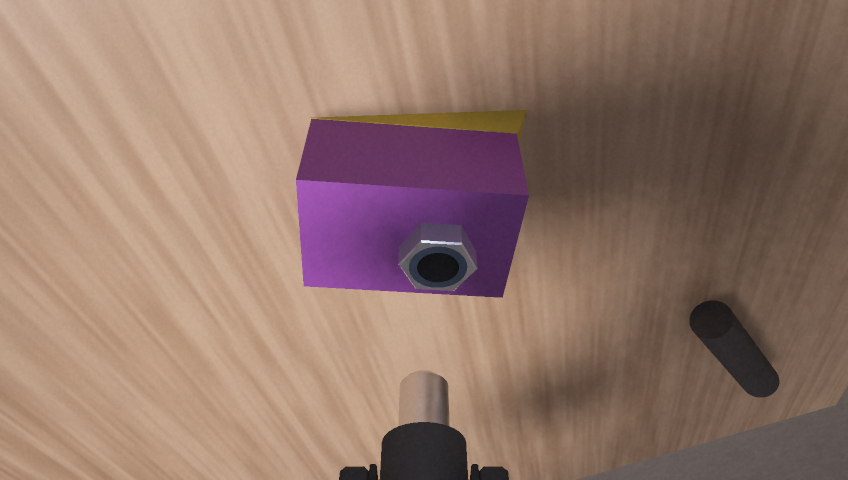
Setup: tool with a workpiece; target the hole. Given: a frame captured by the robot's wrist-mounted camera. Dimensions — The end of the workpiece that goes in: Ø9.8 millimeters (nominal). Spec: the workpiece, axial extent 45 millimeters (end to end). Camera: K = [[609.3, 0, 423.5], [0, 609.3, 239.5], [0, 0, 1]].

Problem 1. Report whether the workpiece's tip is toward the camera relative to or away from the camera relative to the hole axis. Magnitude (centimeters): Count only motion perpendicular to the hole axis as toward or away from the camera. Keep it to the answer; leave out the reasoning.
toward, 0.03 cm

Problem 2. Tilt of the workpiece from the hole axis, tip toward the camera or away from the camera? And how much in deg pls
0°
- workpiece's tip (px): [423, 380]
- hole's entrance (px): [438, 267]
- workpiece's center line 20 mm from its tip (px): [423, 475]
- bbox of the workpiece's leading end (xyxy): [407, 370, 440, 389]
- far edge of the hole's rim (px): [438, 282]
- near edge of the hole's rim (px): [438, 252]
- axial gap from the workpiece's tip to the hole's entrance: 3.21 cm
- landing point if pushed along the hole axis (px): [423, 267]
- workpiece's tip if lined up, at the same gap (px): [440, 380]
